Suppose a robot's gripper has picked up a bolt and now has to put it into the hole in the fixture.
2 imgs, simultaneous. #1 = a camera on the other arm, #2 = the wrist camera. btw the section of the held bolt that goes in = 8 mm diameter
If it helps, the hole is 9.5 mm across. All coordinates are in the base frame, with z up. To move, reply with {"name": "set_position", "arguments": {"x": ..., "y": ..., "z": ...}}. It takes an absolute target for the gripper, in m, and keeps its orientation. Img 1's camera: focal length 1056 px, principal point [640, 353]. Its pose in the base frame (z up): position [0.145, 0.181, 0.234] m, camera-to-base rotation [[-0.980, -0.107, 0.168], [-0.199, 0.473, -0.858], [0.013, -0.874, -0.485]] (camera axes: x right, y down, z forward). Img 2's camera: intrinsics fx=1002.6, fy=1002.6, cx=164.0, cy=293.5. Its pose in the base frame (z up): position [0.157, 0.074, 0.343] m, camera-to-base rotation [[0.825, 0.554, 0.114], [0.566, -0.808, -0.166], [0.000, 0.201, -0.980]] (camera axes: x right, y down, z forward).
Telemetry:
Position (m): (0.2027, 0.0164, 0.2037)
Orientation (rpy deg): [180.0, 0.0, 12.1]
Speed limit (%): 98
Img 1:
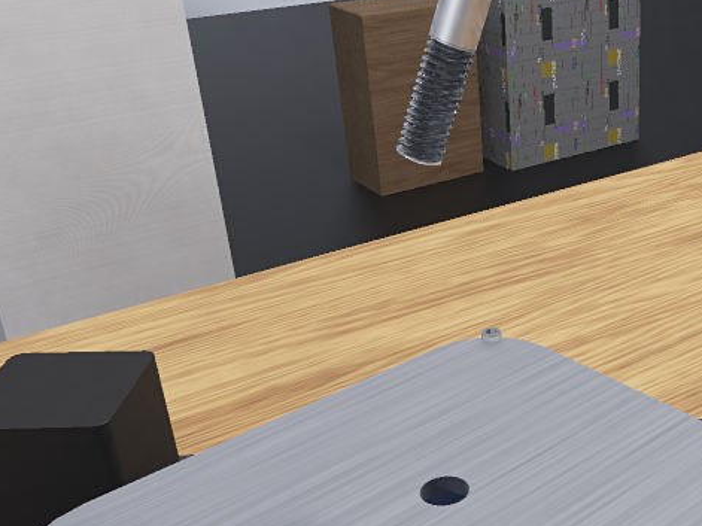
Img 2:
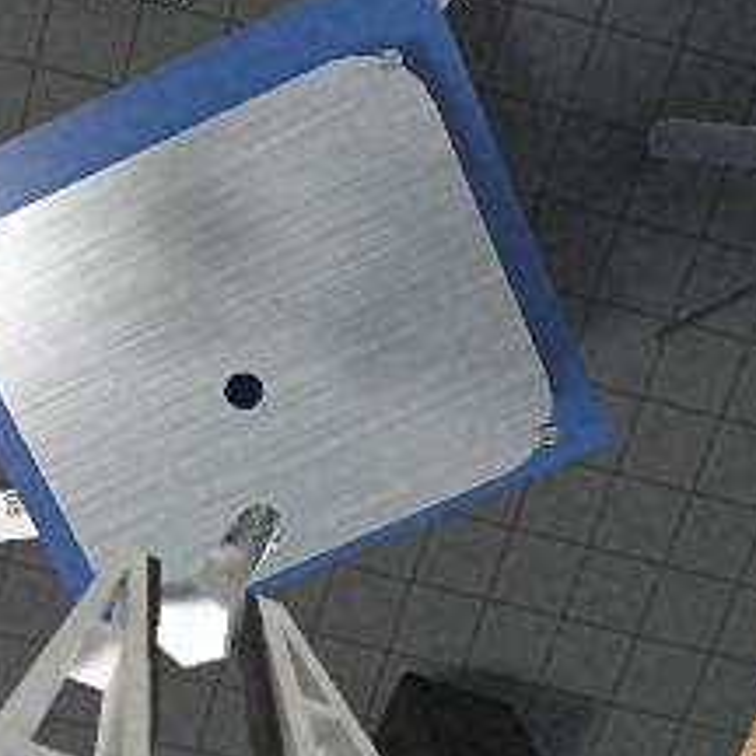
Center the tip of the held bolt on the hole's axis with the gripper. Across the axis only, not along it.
{"name": "set_position", "arguments": {"x": 0.2017, "y": 0.0210, "z": 0.2037}}
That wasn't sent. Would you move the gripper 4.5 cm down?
{"name": "set_position", "arguments": {"x": 0.2027, "y": 0.0164, "z": 0.1587}}
